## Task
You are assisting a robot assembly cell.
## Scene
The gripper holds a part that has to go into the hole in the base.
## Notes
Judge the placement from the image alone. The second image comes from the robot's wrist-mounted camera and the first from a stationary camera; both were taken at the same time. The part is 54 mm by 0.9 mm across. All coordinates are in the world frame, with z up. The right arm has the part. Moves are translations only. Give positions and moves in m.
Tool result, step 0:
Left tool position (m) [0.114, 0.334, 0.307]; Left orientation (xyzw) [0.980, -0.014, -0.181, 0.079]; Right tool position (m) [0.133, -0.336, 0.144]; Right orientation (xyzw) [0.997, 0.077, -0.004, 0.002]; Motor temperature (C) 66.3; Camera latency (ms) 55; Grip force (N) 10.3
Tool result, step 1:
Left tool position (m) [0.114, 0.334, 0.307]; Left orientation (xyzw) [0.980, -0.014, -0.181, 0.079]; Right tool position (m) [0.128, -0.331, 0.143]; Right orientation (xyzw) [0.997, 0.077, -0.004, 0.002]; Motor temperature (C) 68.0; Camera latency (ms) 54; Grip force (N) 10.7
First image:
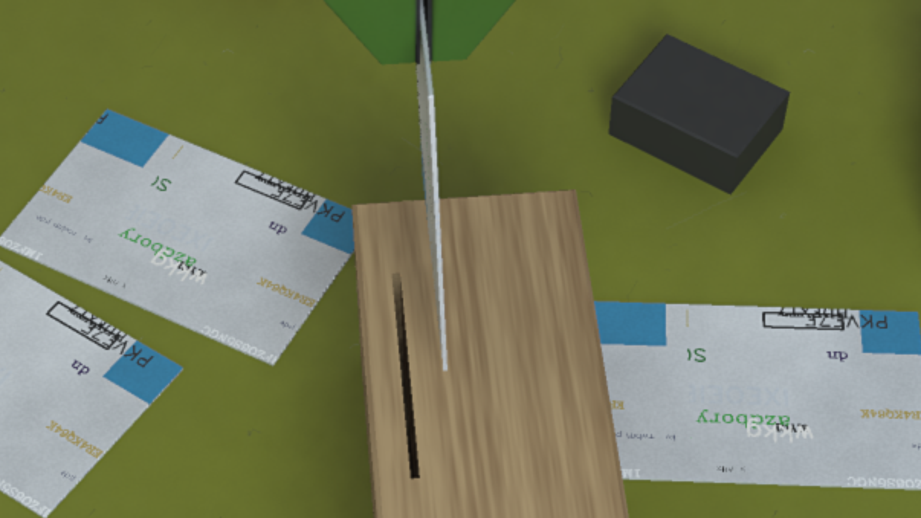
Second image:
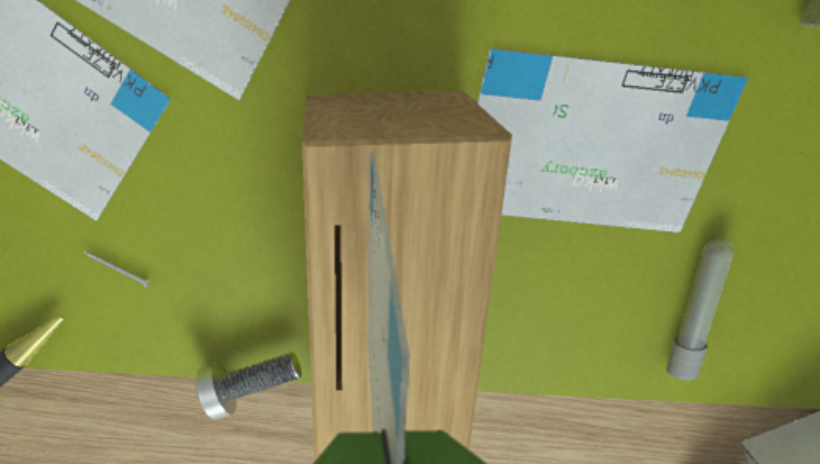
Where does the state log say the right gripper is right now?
[0.128, -0.331, 0.143]

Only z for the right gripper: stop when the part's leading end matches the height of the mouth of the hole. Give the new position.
[0.128, -0.331, 0.136]

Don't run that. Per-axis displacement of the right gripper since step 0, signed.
[-0.005, 0.005, -0.001]
